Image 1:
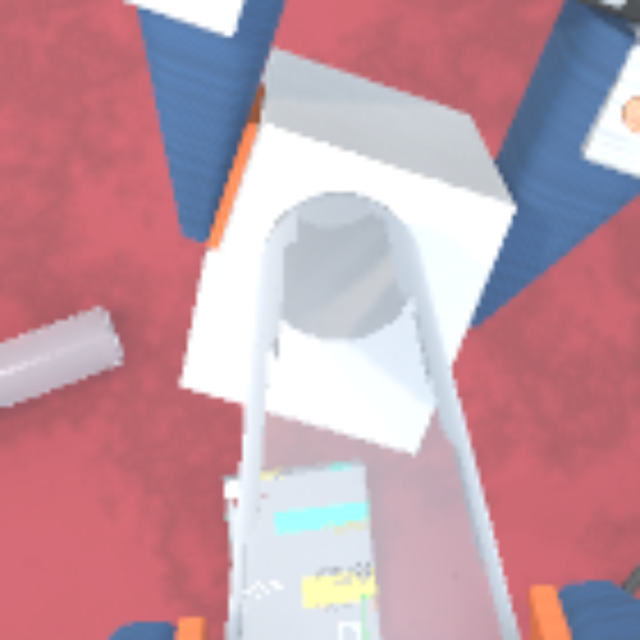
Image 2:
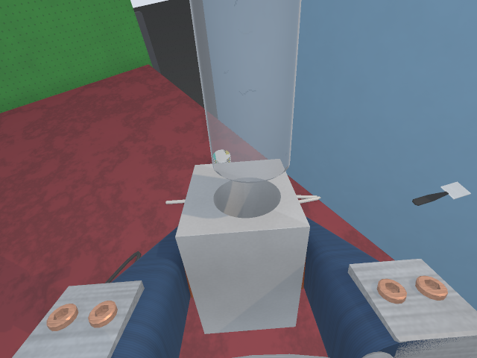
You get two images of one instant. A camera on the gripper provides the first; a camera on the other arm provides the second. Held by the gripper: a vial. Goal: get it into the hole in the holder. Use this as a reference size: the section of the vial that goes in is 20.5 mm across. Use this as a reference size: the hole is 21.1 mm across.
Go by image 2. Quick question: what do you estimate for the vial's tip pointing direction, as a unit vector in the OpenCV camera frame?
[0.06, 0.85, 0.53]

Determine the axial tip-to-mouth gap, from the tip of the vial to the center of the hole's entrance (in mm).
13 mm

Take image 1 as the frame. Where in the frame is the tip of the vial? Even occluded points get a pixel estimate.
(340,273)

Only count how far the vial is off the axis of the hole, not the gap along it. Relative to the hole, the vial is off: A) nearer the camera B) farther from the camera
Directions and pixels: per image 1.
A

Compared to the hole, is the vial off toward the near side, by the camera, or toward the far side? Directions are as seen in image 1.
Toward the near side, 4 mm.

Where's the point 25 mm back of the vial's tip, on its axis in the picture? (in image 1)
(347,352)

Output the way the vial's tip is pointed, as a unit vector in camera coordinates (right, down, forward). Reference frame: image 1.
[-0.05, -0.40, 0.92]

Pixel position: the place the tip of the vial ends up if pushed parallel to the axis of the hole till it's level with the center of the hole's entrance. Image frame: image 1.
(338,239)

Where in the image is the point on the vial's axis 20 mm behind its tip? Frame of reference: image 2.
(248,84)

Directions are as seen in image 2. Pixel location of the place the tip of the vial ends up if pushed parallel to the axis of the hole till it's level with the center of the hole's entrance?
(252,202)

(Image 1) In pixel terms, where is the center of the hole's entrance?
(339,268)

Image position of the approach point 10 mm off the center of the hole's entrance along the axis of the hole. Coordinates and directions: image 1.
(341,294)

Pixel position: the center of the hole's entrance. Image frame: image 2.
(246,195)

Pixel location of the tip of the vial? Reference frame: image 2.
(251,164)

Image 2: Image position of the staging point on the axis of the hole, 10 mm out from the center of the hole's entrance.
(245,167)
